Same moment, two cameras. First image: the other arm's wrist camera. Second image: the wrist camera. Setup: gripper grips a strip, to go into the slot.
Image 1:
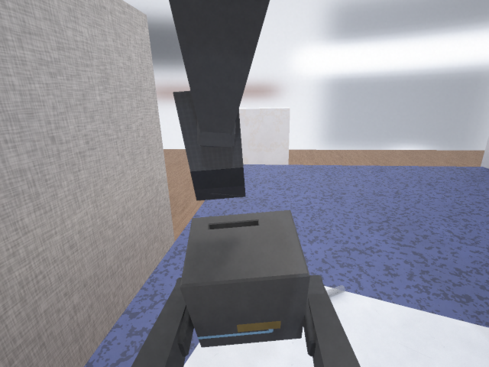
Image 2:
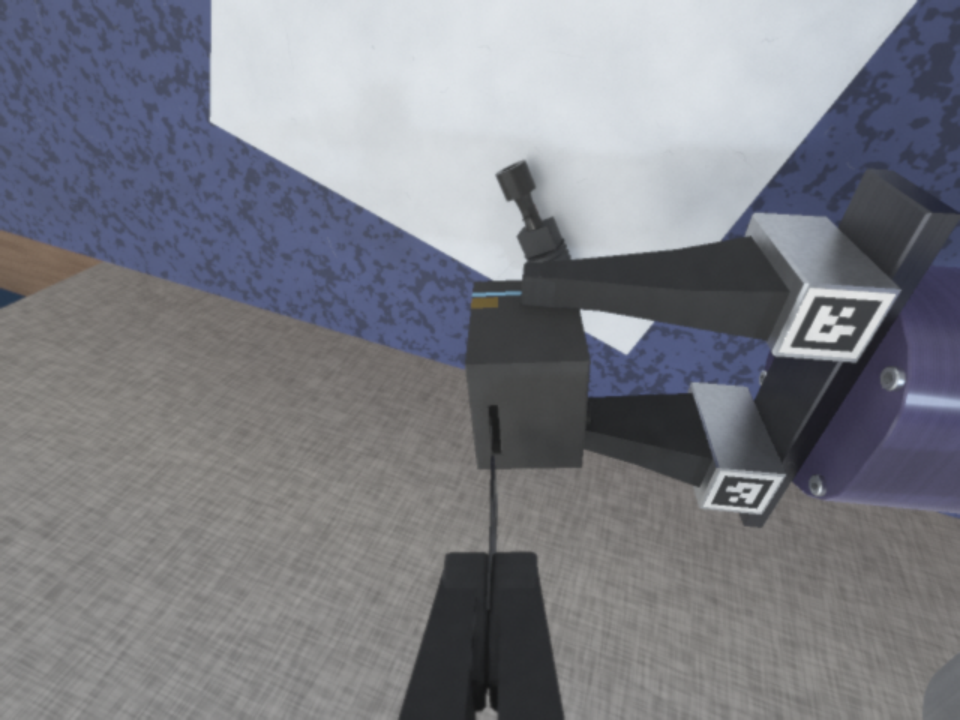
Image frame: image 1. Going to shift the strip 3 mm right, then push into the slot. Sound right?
Yes. It's already straight, so go ahead.
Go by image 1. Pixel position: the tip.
(221, 198)
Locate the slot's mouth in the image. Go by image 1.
(233, 224)
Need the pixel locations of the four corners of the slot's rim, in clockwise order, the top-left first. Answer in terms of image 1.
(209, 224), (258, 220), (258, 224), (208, 228)
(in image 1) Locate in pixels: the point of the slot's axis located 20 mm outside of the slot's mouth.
(227, 171)
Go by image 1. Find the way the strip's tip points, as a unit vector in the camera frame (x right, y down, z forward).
[0.05, 0.82, 0.57]
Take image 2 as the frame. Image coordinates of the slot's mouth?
(495, 431)
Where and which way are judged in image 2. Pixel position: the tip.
(494, 477)
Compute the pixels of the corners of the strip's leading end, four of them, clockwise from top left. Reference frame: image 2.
(490, 455), (494, 455), (498, 498), (494, 498)
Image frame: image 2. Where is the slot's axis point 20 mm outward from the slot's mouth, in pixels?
(493, 507)
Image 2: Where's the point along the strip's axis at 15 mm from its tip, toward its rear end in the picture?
(493, 542)
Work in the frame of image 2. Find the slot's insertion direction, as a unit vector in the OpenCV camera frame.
[0.03, -0.62, 0.78]
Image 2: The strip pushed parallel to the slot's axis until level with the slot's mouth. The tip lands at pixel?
(495, 439)
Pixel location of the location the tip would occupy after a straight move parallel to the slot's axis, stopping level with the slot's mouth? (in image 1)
(225, 225)
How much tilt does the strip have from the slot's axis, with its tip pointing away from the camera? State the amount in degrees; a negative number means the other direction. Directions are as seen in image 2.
0.0
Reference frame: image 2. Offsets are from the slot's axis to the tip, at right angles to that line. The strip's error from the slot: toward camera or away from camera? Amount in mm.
Away from camera, 3 mm.
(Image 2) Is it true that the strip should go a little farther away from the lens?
No
